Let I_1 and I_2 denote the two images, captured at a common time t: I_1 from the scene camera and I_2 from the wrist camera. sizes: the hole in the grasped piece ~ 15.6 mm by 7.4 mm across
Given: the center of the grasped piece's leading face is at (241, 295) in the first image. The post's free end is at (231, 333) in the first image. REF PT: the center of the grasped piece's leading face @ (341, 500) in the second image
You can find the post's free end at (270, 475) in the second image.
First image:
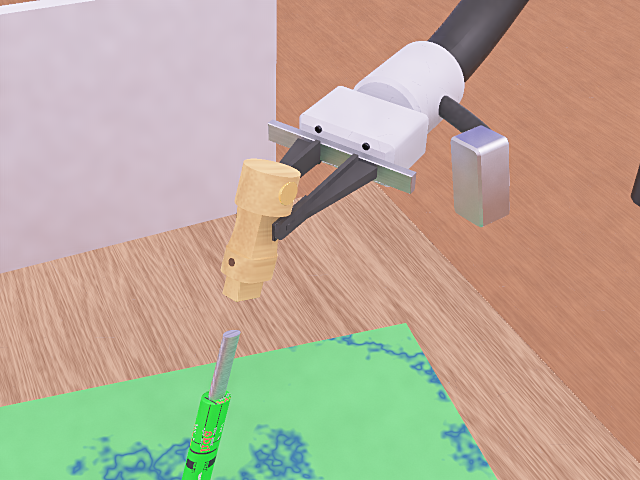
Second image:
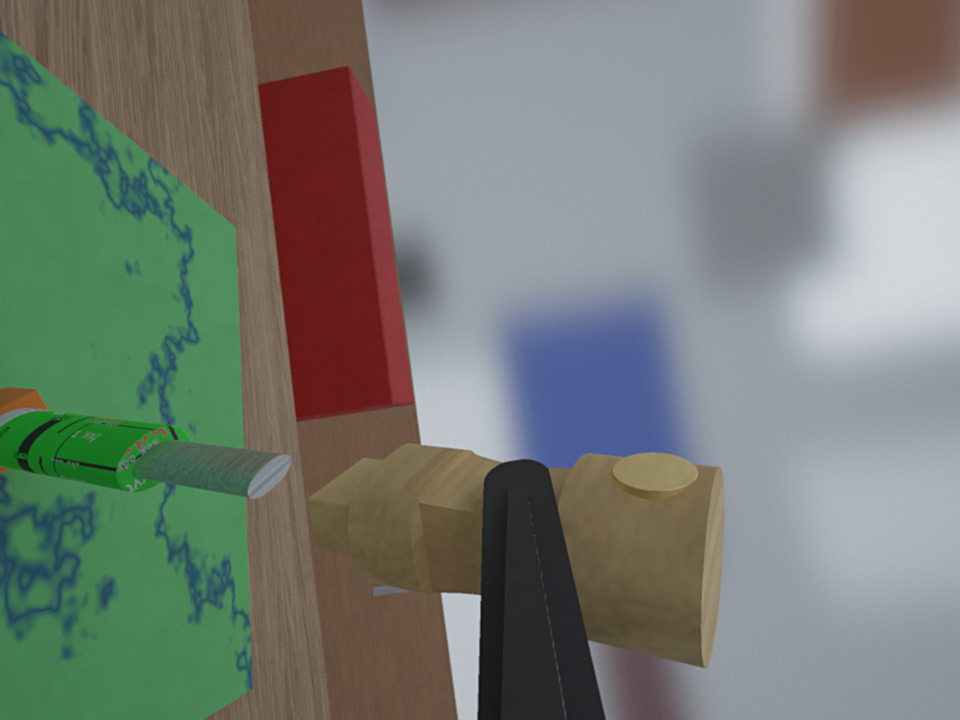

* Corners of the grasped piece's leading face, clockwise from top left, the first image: (221, 293), (246, 289), (260, 297), (236, 302)
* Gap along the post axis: 23 mm
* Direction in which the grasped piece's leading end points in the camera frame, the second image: [-0.89, -0.03, 0.45]

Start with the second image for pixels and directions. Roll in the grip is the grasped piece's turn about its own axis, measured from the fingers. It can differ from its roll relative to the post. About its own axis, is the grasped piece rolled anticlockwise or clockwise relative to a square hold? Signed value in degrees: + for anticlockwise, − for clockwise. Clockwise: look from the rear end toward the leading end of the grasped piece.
-10
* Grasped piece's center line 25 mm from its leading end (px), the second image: (440, 517)
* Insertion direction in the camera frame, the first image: [-0.25, 0.92, 0.29]
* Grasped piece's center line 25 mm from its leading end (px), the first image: (251, 255)
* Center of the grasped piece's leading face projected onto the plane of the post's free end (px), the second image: (264, 487)

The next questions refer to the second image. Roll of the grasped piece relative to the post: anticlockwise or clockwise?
Clockwise

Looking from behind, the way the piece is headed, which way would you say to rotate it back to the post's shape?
Counterclockwise.
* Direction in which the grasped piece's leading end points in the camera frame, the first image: [-0.25, 0.92, 0.29]
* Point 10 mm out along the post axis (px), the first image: (235, 317)
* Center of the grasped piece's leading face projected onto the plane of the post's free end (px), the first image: (232, 331)

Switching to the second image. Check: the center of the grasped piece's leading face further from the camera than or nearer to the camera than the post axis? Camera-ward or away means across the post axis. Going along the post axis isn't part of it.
Nearer

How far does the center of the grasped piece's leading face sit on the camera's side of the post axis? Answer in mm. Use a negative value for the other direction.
1
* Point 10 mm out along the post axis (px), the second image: (302, 480)
